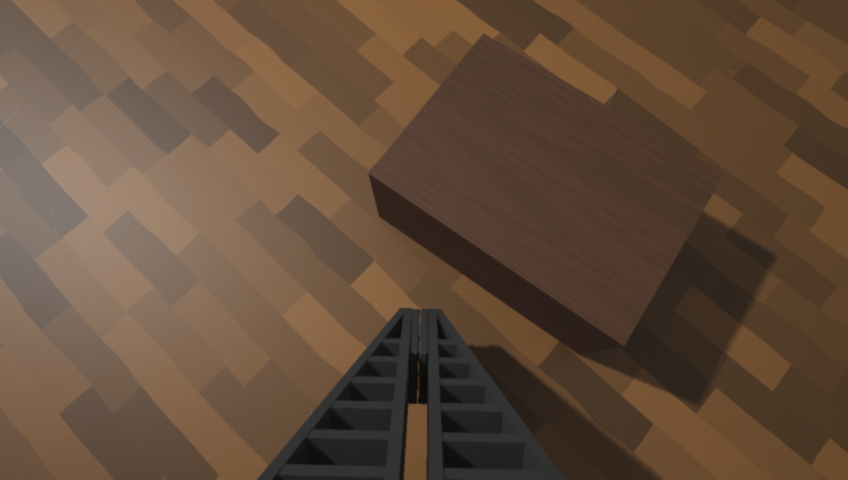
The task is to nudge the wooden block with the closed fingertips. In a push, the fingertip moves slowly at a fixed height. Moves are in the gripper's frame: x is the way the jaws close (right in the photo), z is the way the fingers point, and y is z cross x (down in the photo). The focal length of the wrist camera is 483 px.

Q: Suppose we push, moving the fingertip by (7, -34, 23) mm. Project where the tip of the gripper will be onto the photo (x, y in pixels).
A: (447, 195)

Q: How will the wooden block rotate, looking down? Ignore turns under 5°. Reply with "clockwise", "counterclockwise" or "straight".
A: clockwise

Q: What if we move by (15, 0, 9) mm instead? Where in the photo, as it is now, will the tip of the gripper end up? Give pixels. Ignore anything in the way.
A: (472, 318)

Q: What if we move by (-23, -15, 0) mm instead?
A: (334, 278)

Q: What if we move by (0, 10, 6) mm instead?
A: (419, 352)

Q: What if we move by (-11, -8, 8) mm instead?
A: (384, 293)

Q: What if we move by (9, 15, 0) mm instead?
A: (451, 379)
